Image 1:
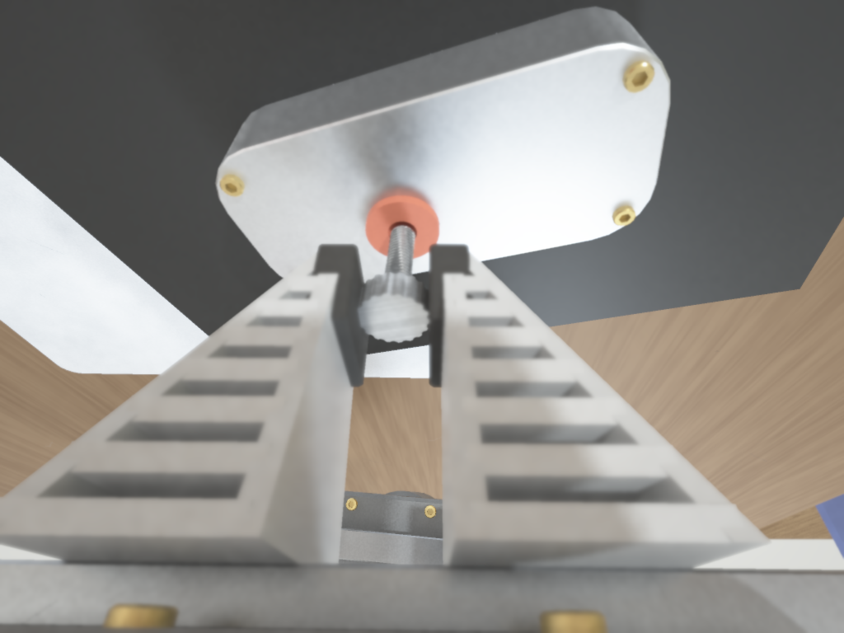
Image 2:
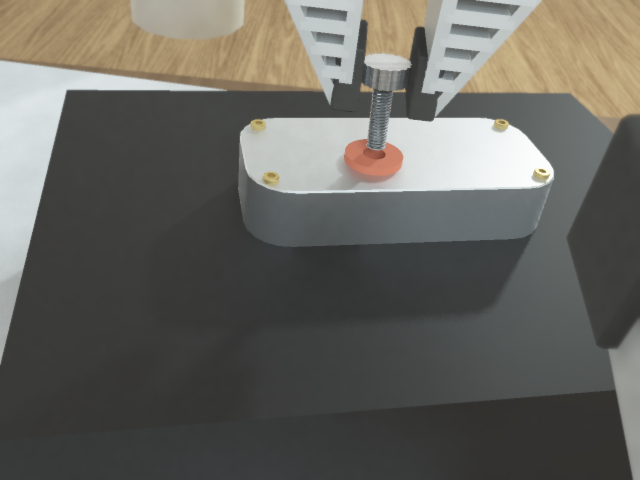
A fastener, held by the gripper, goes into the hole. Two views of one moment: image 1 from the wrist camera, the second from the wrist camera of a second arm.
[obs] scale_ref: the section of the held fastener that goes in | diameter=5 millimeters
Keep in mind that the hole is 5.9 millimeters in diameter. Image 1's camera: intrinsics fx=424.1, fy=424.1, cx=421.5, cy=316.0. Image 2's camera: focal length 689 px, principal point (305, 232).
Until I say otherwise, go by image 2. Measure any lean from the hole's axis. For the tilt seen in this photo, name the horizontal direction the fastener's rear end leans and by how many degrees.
Left, 2°
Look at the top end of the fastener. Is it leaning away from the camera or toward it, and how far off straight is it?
Away from the camera, 3 degrees
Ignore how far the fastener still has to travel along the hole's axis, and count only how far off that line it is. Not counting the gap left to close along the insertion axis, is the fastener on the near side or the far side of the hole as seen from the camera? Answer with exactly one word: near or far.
far
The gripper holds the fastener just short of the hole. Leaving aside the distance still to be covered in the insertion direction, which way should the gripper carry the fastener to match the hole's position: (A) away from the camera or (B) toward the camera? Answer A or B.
B
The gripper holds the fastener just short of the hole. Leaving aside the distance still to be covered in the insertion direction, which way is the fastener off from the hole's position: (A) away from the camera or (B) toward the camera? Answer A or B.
A
